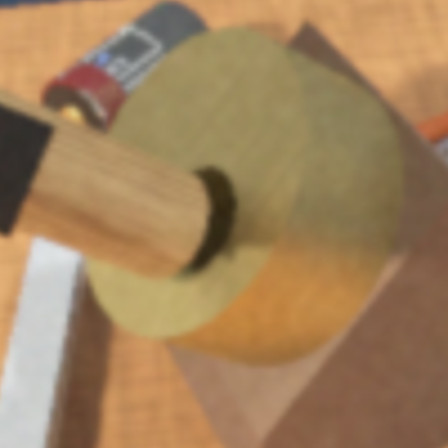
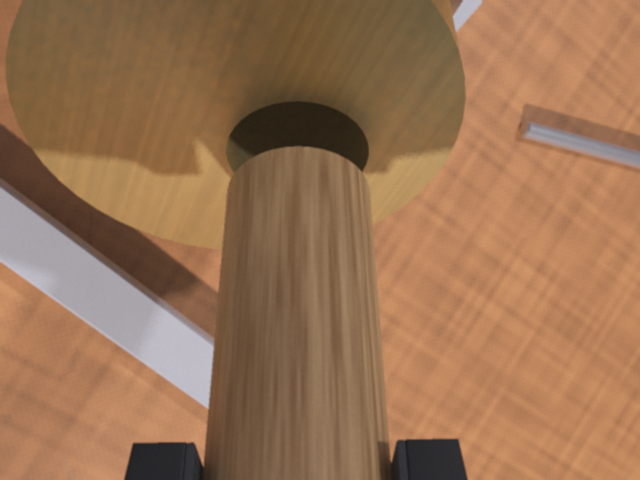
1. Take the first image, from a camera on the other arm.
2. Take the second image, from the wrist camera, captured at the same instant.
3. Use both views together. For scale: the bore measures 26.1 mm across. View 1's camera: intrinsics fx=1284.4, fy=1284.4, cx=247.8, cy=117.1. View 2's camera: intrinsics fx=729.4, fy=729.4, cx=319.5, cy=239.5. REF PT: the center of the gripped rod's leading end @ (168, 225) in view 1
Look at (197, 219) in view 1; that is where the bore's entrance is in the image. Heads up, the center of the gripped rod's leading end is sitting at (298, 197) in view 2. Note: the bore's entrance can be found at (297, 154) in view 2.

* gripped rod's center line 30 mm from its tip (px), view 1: (64, 183)
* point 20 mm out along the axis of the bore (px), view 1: (131, 194)
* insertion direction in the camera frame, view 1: [0.70, 0.33, 0.63]
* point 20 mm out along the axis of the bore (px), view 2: (297, 242)
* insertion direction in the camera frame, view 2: [-0.02, -0.80, 0.60]
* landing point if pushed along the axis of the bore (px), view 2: (298, 167)
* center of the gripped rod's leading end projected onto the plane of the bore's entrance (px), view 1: (191, 234)
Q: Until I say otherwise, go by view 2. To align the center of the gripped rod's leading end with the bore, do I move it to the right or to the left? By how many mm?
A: 0 mm
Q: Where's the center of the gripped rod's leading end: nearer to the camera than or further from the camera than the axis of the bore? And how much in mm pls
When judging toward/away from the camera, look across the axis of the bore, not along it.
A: further, 4 mm
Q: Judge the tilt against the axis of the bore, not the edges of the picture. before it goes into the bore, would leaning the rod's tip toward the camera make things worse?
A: no
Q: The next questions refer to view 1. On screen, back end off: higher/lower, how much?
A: Higher, 1.5°
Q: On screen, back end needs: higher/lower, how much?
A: Lower, 1.5°
